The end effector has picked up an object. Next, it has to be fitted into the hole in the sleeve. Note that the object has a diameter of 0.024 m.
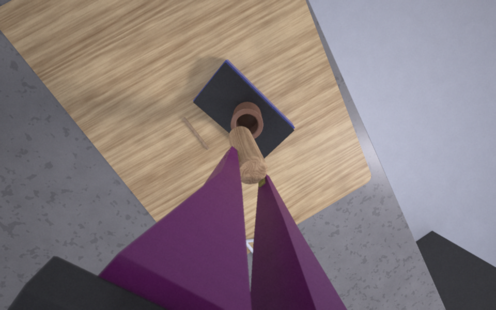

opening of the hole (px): (246, 125)
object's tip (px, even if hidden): (239, 136)
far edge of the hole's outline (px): (246, 135)
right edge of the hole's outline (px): (258, 126)
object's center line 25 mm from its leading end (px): (243, 146)
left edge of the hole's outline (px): (235, 124)
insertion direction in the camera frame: [0.00, -0.41, 0.91]
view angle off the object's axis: 22 degrees
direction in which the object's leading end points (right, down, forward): [-0.16, -0.43, 0.89]
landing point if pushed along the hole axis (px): (240, 132)
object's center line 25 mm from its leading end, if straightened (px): (238, 145)
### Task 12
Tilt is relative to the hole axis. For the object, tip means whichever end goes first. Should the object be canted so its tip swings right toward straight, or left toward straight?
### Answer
Right
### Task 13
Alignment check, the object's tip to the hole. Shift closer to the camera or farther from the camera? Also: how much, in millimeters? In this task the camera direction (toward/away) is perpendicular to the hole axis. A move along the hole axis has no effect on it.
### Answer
9 mm closer
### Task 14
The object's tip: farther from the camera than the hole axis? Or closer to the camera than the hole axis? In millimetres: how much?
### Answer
9 mm farther
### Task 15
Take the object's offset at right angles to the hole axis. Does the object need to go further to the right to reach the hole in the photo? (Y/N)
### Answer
Y
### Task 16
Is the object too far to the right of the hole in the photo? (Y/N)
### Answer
N
